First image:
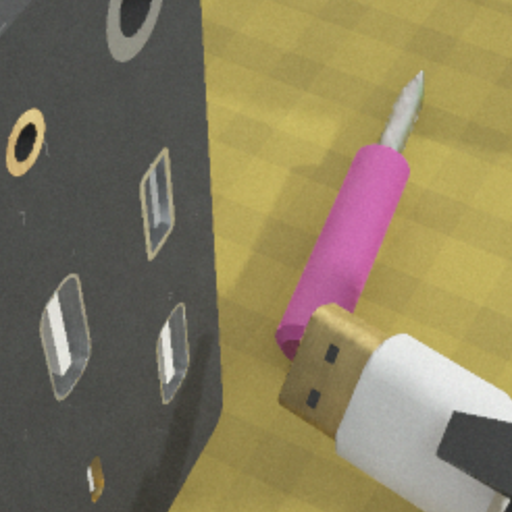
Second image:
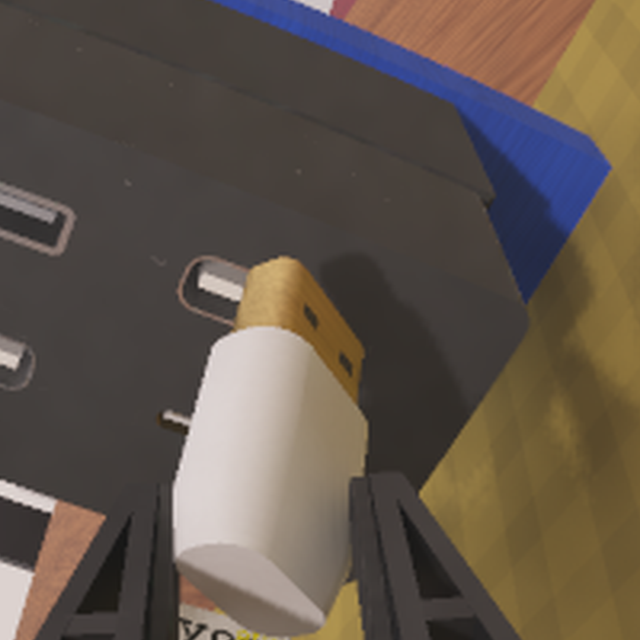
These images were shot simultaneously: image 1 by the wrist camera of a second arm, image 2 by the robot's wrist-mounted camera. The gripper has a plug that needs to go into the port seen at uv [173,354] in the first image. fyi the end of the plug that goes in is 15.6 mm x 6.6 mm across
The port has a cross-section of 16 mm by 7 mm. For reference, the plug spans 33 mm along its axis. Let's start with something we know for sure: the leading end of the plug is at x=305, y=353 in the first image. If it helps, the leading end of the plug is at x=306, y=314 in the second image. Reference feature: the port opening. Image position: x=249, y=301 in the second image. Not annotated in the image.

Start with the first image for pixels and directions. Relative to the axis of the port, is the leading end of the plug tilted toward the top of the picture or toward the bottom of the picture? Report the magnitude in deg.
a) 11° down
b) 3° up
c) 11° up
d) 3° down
c

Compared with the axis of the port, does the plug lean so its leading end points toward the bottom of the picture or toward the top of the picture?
Up

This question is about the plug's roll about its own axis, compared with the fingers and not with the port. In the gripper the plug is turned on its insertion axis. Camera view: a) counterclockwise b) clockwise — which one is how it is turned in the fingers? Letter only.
a

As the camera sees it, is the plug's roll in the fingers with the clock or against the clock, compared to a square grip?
against the clock

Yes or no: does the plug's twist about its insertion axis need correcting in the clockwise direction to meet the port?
No

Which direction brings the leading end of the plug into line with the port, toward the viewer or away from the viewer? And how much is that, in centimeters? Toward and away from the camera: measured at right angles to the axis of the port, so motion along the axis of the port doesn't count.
Toward, 0.73 cm

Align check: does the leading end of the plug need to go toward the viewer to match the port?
Yes

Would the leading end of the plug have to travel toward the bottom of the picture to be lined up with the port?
Yes

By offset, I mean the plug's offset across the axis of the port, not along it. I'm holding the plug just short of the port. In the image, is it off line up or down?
up

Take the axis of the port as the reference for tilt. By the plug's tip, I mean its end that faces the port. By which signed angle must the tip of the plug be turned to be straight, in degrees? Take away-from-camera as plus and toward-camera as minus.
-11°

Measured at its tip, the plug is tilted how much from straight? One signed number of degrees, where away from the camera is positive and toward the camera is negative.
+11°
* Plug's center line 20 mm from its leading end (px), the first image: x=427, y=430
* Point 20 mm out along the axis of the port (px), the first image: x=313, y=408
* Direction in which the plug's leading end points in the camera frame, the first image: [-0.78, -0.48, 0.40]
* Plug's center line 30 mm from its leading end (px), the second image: x=257, y=567
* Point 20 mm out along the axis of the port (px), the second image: x=244, y=402
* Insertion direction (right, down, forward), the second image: [0.01, -0.55, 0.83]
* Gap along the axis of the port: 1.49 cm
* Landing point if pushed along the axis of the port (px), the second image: x=303, y=246
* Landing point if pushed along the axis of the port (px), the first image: x=205, y=316

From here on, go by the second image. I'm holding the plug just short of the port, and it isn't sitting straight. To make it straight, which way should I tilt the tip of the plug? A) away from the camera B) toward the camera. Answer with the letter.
A

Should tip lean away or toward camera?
away

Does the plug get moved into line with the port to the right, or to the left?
left

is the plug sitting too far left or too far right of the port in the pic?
too far right
